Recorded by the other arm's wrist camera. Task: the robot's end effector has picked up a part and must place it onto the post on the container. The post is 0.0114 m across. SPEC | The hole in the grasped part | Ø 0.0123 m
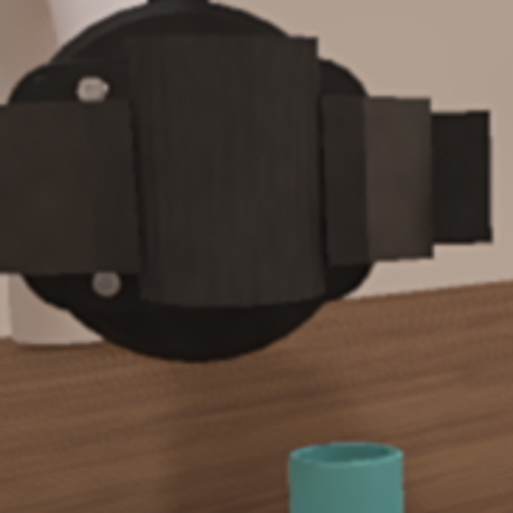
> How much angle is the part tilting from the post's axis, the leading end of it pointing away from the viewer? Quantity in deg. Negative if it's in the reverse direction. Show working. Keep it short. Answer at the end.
If it were straight, the part would be seen about 86° from end-on
It's seen about 82° from end-on
Its tail end leans 86 - 82 = 4° toward the viewer, so its leading end points away from the viewer
Answer: 4

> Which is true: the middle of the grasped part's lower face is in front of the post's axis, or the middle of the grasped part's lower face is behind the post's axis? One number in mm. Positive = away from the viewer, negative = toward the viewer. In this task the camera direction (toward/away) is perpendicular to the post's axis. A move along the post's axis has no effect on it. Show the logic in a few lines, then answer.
Leading end at (233, 292), post at (344, 453)
Gap along the axis ≈ 16.5 mm
Pushed straight on, it lands at (242, 459)
Its miss has a component of 1.7 px toward the viewer
Scale that way ≈ 1.81 px/mm
Offset = 1.7 / 1.81 = 0.9 mm
Answer: -0.9

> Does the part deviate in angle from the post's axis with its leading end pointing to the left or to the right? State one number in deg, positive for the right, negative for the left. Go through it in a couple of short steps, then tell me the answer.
Leading end at (233, 292)
20 mm back along its center line: (224, 79)
If it were straight, that would be at (222, 80)
The difference has a component of 3.0 px to the right
At about 10.69 px/mm, that's 3.0 / 10.69 = 0.3 mm
Its tail end leans asin(0.3 / 20) = 1° that way, so its leading end points to the left
Answer: -1
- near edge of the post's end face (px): (347, 463)
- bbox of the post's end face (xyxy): [288, 443, 401, 463]
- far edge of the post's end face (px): (342, 443)
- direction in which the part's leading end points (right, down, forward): [0.01, 0.96, 0.28]
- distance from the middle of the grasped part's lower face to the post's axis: 10.3 mm
